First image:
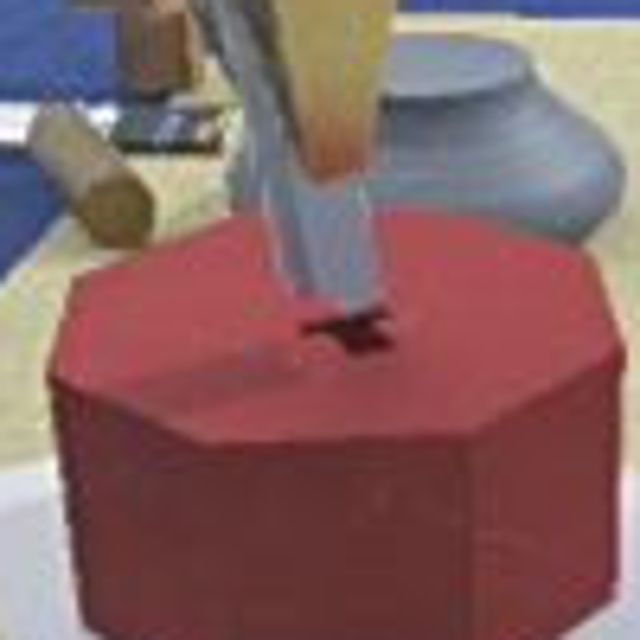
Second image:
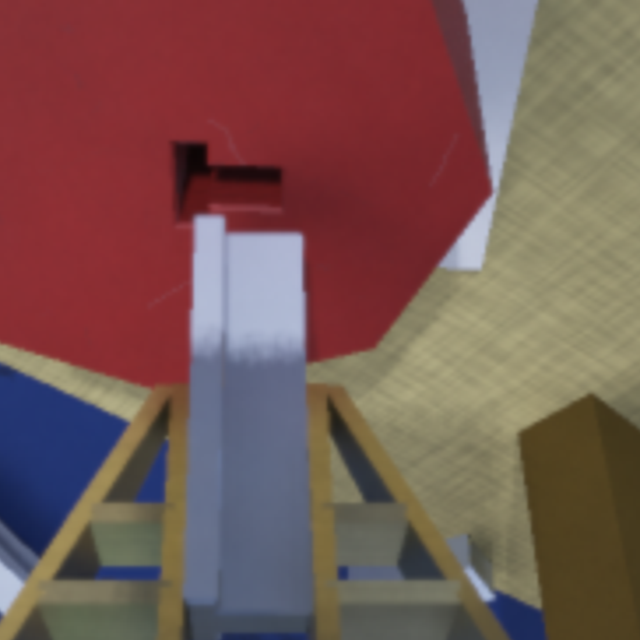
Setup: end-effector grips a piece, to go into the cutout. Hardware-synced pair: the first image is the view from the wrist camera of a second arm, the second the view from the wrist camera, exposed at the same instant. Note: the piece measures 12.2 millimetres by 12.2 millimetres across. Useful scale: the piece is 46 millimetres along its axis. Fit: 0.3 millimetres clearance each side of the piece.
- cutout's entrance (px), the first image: (356, 332)
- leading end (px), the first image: (345, 291)
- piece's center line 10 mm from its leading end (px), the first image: (330, 222)
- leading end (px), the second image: (249, 245)
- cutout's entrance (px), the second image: (228, 188)
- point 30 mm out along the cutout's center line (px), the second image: (211, 375)
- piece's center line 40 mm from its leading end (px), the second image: (249, 567)
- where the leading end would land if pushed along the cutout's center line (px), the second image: (251, 204)
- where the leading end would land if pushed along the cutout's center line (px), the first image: (348, 344)
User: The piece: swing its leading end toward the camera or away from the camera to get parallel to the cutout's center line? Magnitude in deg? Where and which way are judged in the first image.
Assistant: toward, 6.5°
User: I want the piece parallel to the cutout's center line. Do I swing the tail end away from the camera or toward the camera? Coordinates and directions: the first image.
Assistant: away
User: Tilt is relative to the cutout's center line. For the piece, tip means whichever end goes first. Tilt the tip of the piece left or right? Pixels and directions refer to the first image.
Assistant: Left
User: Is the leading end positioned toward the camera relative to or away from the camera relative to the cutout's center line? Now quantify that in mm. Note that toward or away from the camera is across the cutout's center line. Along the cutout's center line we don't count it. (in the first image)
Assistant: toward, 3.6 mm
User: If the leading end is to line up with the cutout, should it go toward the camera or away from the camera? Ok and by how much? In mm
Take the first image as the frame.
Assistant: away, 3.6 mm
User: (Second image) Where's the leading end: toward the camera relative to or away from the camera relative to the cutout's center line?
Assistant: away
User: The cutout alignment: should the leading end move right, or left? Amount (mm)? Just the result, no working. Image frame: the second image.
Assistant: left, 3.0 mm
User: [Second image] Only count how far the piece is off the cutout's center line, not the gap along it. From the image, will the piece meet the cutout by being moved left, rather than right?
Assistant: Yes
